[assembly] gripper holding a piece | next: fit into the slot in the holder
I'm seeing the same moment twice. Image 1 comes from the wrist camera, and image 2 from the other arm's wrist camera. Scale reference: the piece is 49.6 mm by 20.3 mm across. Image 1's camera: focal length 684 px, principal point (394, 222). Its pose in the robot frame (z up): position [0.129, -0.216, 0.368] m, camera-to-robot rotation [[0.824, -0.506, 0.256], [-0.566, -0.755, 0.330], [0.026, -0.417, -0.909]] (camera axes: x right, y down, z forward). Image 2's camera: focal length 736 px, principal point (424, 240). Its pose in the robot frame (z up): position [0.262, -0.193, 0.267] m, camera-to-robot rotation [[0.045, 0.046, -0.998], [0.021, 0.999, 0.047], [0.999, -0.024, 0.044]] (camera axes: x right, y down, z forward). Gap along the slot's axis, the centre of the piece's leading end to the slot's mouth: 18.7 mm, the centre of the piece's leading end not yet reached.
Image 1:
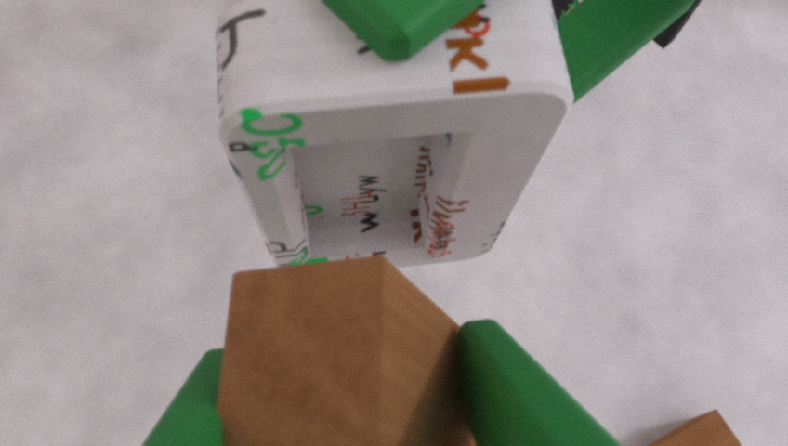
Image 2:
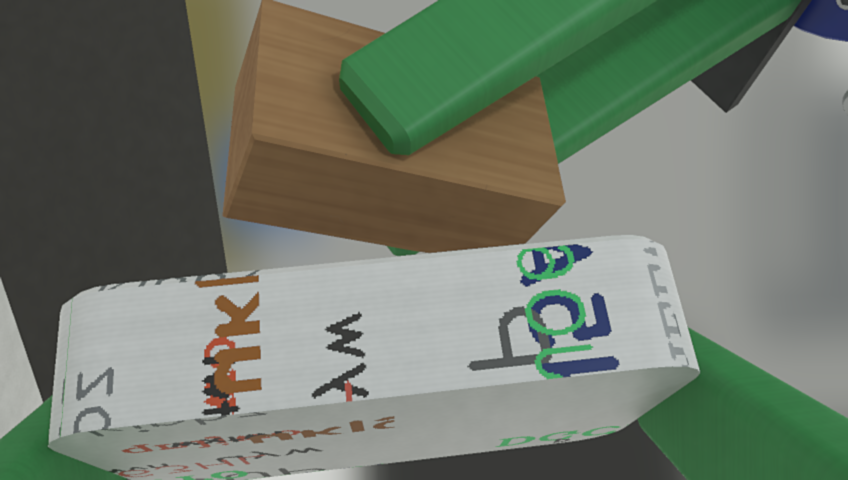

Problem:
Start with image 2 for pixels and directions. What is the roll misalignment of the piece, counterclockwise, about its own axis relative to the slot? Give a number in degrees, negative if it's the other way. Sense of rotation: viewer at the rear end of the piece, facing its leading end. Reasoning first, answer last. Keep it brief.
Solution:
Across its leading end, its midline runs from (239, 181) to (530, 238)
Matched to the slot, that would run from (239, 219) to (551, 204)
So it's rolled about 23° counterclockwise
=> 23
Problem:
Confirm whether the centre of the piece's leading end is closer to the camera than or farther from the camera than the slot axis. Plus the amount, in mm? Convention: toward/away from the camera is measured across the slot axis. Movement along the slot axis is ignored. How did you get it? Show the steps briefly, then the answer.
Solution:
Image 2: leading end at (396, 211), slot at (361, 331)
Image 1: leading end at (382, 315), slot at (368, 216)
Let g be the gap along the axis, d the offset away from image 2's camera, and s the offset to the right in image 2
s ≈ 7.1 mm
In image 2 it looks 17.9 mm out along the axis: 0.95 g - 0.31 d + 0.01 s = 17.9
In image 1 it looks 0.3 mm across the axis (right is positive): -1.0 d + 0.06 s = 0.3
Solving: g = 18.8 mm, d = 0.1 mm
=> farther, 0.1 mm
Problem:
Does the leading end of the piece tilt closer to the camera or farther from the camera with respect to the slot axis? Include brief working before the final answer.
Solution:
Leading end at (396, 211)
10 mm back along its center line: (393, 161)
If it were straight, that would be at (390, 156)
The difference has a component of 4.6 px farther from the camera
At about 3.21 px/mm, that's 4.6 / 3.21 = 1.4 mm
Its rear end leans asin(1.4 / 10) = 8° that way, so its leading end points closer to the camera
=> closer
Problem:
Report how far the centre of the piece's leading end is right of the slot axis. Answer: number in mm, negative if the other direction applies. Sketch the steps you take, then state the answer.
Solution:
Leading end at (396, 211), slot at (361, 331)
Gap along the axis ≈ 18.7 mm
Pushed straight in, it lands at (409, 326)
Its miss has a component of 49.1 px right
Scale that way ≈ 6.93 px/mm
Offset = 49.1 / 6.93 = 7.1 mm
=> 7.1
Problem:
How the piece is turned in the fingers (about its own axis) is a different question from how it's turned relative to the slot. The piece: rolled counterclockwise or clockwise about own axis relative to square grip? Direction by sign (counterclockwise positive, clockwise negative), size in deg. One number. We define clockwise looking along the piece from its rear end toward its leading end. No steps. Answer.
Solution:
23
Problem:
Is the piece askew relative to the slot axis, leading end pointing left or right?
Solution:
left
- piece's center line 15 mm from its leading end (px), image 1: (379, 418)
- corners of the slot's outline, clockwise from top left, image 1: (280, 155), (456, 139), (425, 256), (311, 268)
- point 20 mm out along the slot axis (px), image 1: (382, 333)
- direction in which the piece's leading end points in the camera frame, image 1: [0.02, -0.92, 0.40]
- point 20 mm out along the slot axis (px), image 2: (350, 208)
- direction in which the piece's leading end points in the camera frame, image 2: [0.07, 0.84, -0.54]
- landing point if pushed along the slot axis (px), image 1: (369, 201)
